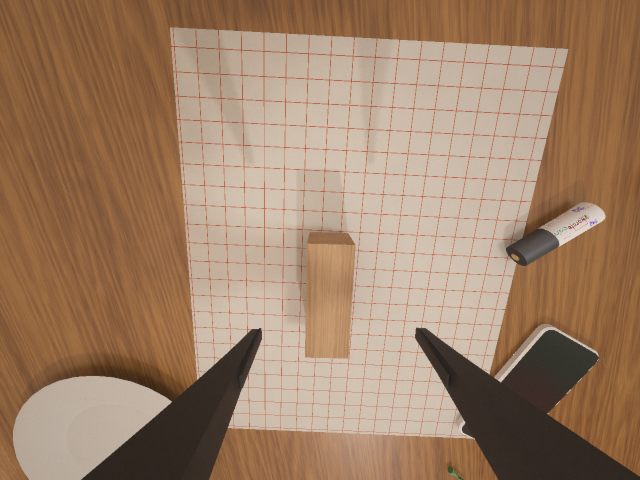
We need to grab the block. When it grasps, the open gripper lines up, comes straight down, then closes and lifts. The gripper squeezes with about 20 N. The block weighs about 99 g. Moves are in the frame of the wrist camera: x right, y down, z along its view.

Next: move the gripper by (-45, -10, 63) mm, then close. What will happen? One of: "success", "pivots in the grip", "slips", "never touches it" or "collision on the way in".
collision on the way in

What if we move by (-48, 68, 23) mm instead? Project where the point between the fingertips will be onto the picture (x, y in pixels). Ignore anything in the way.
(266, 417)

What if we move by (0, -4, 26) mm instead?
(335, 313)

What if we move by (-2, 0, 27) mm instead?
(332, 317)

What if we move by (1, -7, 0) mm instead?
(340, 320)
